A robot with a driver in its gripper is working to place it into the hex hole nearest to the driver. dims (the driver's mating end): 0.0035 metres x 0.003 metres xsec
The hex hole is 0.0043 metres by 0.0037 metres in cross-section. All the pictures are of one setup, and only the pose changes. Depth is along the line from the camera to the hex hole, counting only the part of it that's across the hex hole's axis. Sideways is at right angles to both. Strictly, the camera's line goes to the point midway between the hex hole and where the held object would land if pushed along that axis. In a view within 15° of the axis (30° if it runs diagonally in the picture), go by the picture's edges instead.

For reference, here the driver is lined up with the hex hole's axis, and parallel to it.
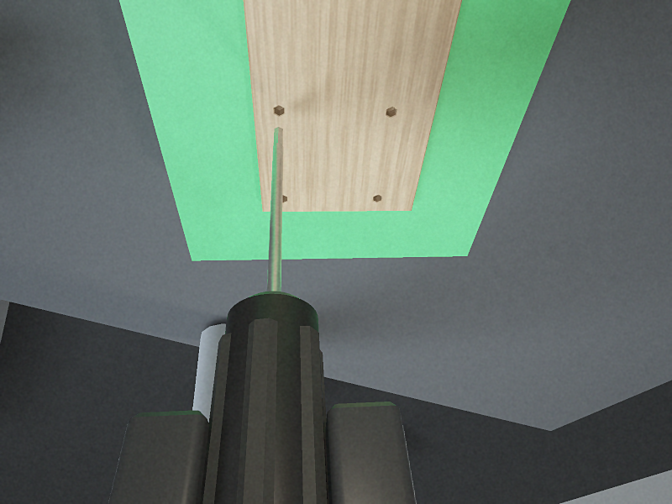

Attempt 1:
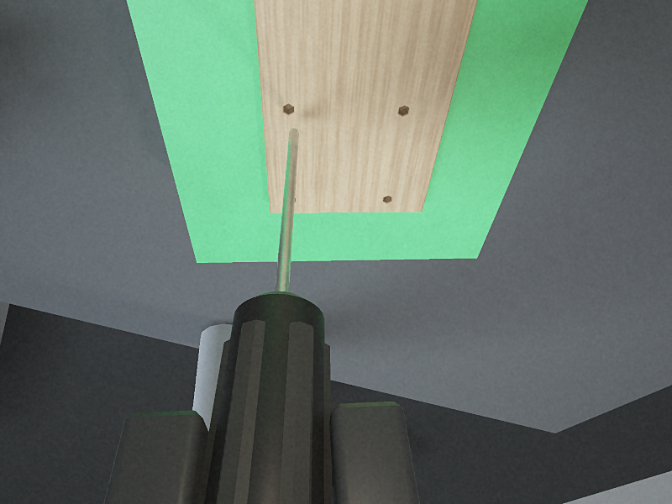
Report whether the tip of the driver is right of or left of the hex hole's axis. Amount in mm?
Right, 1.9 mm
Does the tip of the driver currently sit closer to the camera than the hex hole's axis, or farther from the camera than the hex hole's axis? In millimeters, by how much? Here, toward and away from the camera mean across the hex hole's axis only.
Farther, 3.3 mm
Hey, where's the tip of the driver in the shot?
(294, 131)
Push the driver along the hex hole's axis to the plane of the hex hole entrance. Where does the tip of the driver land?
(294, 118)
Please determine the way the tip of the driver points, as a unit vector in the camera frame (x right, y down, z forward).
[-0.02, -0.74, 0.68]

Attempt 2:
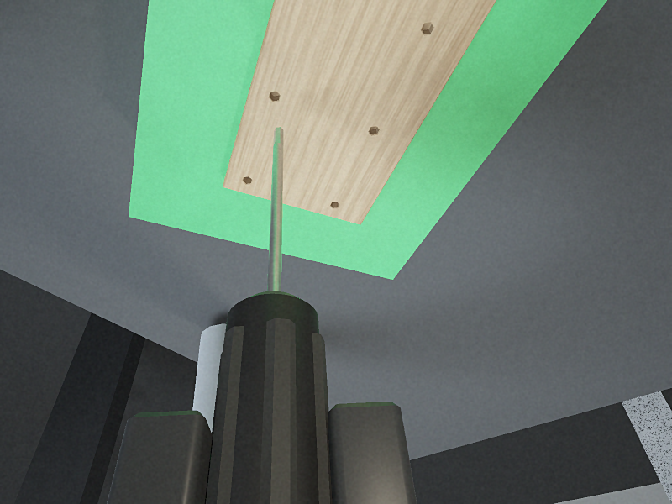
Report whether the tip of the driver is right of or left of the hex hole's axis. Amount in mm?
Right, 2.7 mm
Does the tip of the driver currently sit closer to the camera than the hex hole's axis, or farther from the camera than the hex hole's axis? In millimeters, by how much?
Farther, 0.6 mm
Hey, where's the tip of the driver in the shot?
(278, 130)
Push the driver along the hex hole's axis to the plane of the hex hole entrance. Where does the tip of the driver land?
(281, 99)
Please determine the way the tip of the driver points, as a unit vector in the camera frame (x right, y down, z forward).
[-0.07, -0.74, 0.67]

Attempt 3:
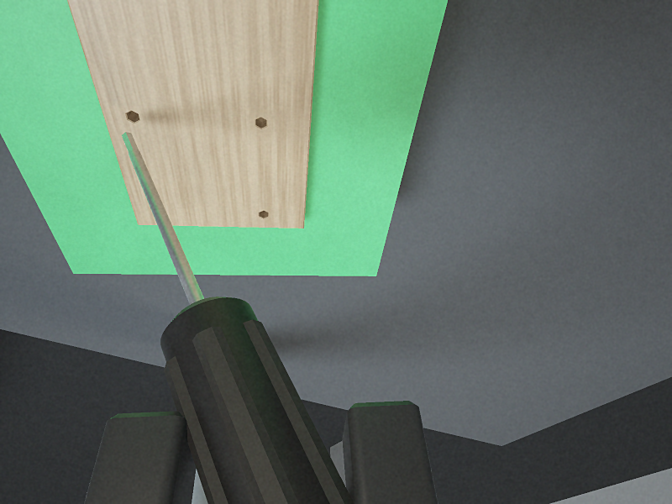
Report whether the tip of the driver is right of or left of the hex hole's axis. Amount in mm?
Right, 0.7 mm
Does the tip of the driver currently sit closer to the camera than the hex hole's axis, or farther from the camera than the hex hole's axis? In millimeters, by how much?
Farther, 1.0 mm
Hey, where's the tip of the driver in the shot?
(127, 136)
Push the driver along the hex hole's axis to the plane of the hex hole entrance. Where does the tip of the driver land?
(133, 120)
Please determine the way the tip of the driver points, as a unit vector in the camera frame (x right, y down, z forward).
[-0.48, -0.69, 0.54]

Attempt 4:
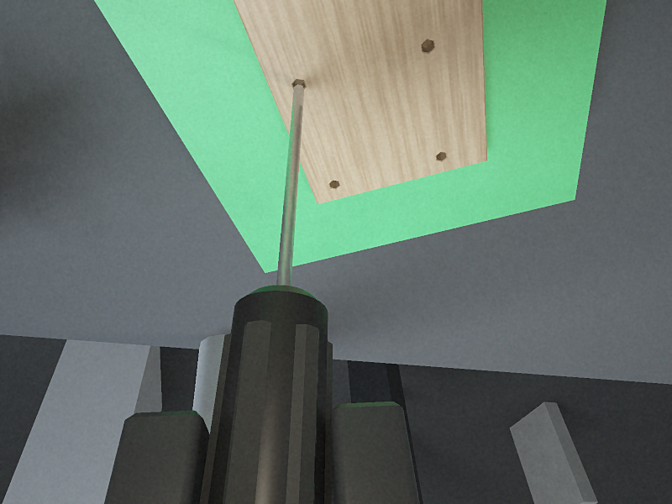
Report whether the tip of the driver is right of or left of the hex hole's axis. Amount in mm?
0.0 mm
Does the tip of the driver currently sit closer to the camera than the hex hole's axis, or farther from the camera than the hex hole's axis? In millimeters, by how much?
Farther, 0.2 mm
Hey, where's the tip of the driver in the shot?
(299, 88)
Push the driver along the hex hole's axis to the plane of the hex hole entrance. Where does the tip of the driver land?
(299, 86)
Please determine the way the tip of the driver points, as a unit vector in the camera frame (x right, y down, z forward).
[0.01, -0.84, 0.55]

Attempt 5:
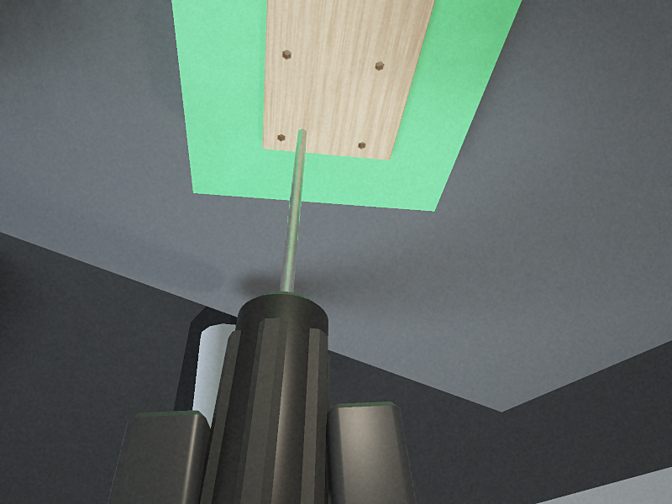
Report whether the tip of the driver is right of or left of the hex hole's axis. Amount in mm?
Right, 6.6 mm
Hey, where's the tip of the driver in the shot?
(302, 132)
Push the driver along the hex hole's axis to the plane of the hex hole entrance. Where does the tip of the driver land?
(302, 55)
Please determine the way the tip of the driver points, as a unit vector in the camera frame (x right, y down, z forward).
[0.00, -0.74, 0.68]

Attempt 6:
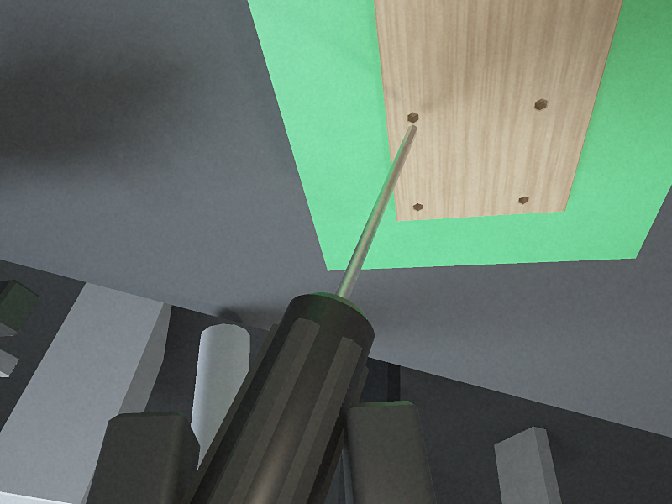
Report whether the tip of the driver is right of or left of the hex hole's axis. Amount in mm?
Left, 0.1 mm
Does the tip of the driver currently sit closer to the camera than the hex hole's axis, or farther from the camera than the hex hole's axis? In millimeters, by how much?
Closer, 2.0 mm
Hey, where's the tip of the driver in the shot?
(413, 128)
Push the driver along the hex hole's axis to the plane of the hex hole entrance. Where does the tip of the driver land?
(412, 113)
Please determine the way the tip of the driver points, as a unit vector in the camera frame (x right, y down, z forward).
[0.34, -0.73, 0.60]

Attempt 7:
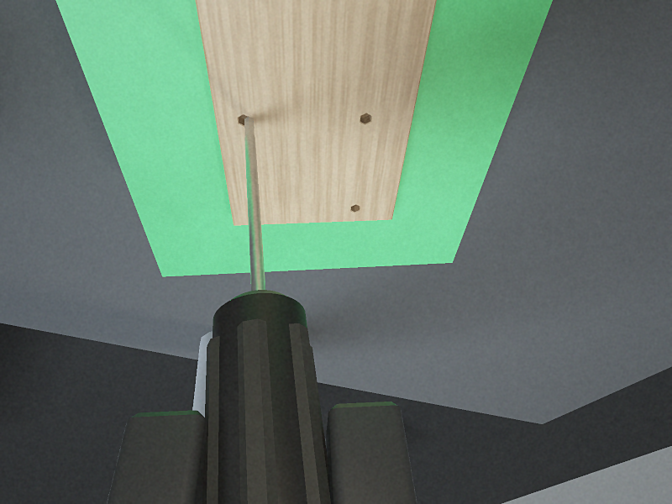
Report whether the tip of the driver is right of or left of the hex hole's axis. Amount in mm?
Right, 1.6 mm
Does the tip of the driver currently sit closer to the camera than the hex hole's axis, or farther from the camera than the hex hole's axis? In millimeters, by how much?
Closer, 0.3 mm
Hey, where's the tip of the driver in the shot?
(248, 120)
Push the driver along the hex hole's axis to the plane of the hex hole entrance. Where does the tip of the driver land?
(248, 120)
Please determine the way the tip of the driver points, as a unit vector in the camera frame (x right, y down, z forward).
[-0.16, -0.76, 0.63]
